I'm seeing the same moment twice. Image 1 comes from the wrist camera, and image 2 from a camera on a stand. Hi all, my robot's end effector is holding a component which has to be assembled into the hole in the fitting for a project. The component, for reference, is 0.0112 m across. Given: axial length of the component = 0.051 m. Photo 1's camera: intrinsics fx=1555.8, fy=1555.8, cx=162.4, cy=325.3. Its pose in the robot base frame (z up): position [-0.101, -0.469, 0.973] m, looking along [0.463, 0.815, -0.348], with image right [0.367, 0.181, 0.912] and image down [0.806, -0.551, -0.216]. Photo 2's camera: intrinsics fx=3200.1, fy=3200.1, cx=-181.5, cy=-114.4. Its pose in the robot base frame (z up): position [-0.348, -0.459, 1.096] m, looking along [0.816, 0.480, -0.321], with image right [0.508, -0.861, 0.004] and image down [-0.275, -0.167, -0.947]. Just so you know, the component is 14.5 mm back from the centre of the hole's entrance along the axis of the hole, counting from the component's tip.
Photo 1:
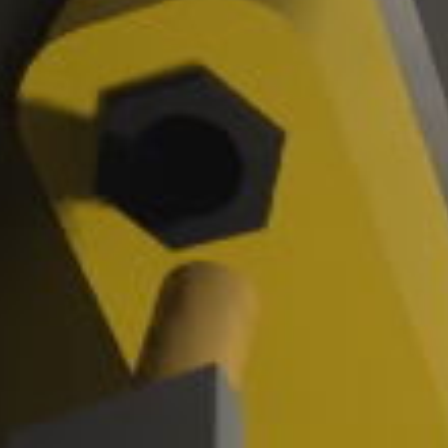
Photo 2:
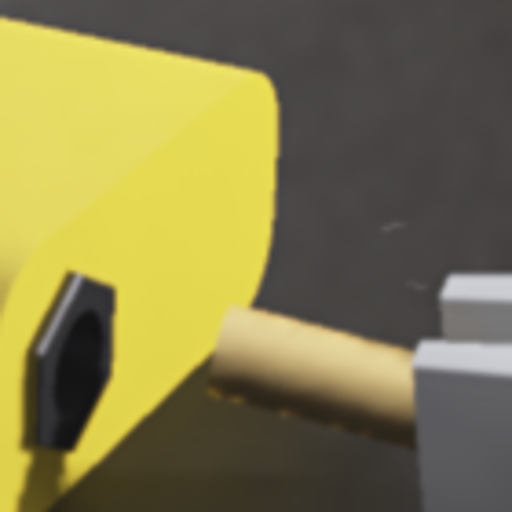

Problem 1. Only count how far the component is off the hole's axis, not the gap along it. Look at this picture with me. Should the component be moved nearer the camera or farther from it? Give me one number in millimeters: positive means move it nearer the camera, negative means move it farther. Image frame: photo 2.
+7.8 mm
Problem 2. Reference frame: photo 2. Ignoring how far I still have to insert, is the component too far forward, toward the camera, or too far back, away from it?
It's too far back.
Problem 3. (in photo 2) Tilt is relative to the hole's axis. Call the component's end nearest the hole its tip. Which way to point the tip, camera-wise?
Away from the camera.
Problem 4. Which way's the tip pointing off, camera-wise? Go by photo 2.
Toward the camera.
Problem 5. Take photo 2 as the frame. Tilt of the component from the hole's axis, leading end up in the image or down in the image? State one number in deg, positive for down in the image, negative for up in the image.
-1
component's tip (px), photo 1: [209, 298]
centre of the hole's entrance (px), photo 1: [186, 167]
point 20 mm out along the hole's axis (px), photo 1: [154, 254]
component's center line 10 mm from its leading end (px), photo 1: [191, 361]
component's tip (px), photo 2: [221, 349]
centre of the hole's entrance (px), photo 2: [78, 364]
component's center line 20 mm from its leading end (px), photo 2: [382, 392]
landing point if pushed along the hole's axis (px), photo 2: [114, 321]
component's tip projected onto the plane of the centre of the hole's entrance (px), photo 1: [227, 233]
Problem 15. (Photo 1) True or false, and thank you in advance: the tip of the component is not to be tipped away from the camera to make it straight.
False
